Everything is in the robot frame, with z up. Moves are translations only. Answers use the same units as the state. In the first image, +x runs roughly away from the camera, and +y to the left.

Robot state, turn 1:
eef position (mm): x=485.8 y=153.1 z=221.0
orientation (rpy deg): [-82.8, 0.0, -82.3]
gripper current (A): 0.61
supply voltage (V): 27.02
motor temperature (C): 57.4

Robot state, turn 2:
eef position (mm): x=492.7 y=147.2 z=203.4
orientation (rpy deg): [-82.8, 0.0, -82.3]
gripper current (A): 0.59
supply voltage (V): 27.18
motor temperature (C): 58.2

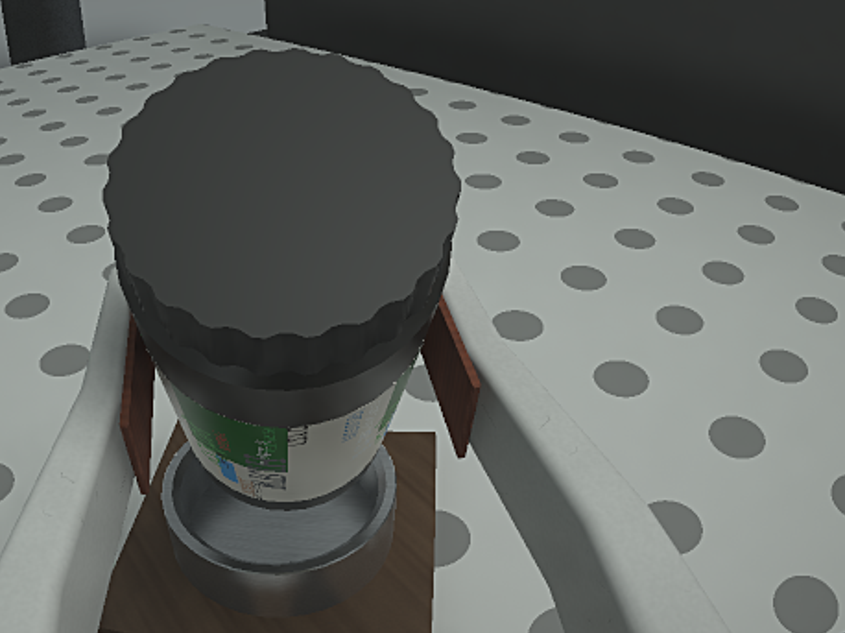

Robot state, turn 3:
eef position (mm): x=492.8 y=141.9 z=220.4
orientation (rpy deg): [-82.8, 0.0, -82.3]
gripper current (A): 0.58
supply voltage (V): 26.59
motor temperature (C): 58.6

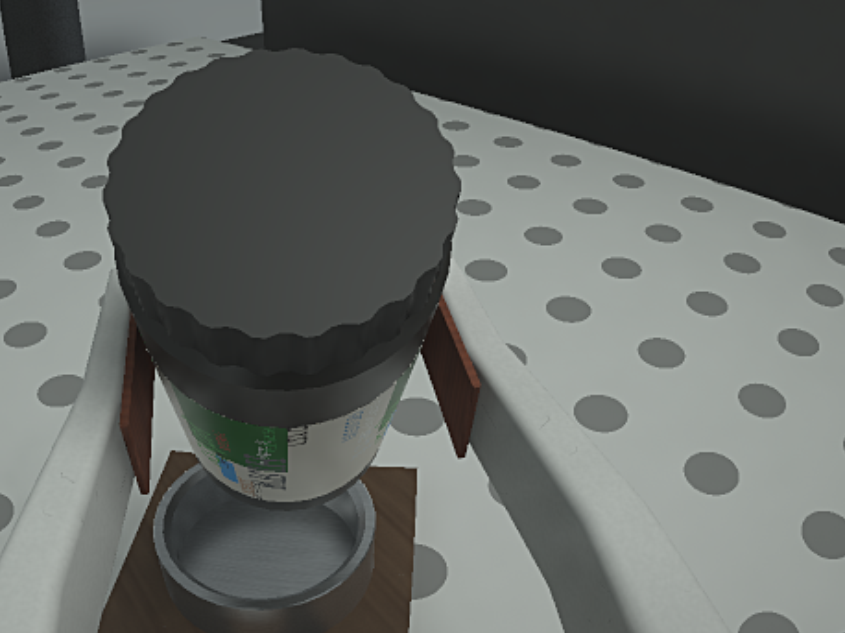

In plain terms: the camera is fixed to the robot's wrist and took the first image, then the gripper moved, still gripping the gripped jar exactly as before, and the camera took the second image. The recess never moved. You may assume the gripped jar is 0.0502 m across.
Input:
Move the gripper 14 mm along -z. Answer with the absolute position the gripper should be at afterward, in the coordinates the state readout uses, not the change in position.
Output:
x=492.8 y=141.9 z=206.4
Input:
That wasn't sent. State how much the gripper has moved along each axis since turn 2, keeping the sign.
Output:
x=0.1 y=-5.3 z=17.0
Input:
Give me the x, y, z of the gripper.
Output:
x=492.8 y=141.9 z=220.4
